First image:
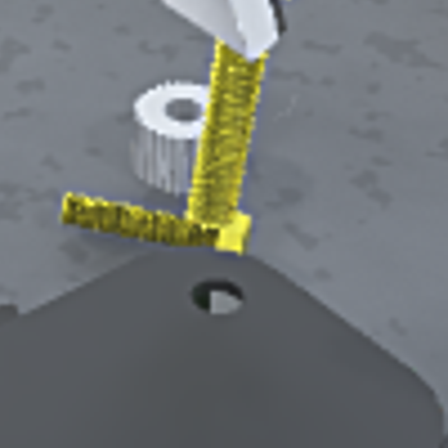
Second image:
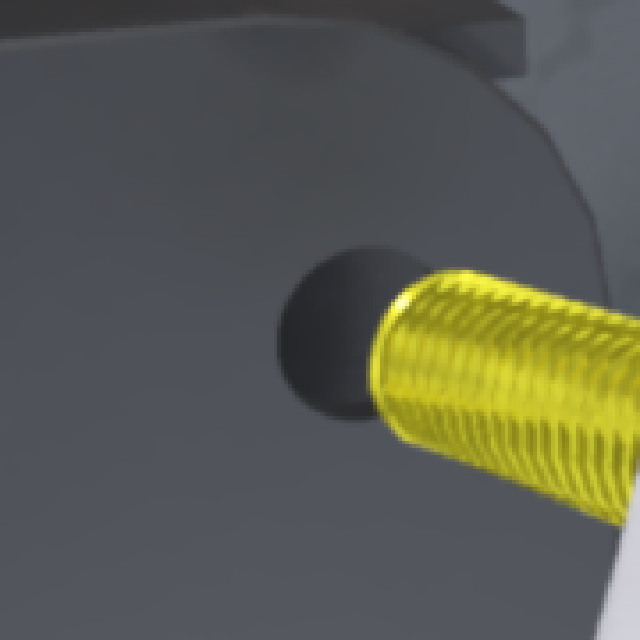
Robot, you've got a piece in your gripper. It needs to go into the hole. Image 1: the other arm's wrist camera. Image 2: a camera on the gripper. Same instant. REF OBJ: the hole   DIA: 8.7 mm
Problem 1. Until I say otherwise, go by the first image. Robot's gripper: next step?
Tilt the piece's tail end 6° to the left and 13° toward the viewer, pivoting on its tip. Shift the piece 2.1 mm to the right and 2.3 mm toward the viewer. Then guide it straight in.
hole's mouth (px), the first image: (217, 296)
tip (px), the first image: (210, 218)
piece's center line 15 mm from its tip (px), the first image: (226, 130)
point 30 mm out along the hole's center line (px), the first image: (228, 143)
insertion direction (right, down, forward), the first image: [-0.07, 0.69, 0.72]
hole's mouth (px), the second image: (364, 333)
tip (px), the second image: (445, 357)
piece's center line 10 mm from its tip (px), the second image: (564, 398)
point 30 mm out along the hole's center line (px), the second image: (558, 556)
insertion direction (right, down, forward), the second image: [-0.38, -0.09, 0.92]
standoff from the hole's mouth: 14.0 mm
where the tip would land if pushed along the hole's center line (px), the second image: (364, 271)
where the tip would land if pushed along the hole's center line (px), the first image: (205, 286)

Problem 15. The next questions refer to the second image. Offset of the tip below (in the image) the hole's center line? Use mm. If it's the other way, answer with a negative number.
-3.1
